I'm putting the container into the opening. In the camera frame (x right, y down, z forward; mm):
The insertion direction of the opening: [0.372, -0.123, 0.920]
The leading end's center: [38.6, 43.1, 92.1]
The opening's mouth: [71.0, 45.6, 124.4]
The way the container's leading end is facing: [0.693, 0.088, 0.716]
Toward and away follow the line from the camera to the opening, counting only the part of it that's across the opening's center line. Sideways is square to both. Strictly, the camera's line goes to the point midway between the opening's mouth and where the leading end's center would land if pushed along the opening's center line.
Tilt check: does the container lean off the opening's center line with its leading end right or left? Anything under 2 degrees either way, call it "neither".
right
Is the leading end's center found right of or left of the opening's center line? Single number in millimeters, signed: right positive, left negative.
-16.4
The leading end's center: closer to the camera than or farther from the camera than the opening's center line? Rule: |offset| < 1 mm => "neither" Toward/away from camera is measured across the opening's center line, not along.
closer
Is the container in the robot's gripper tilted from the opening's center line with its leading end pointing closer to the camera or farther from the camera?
farther
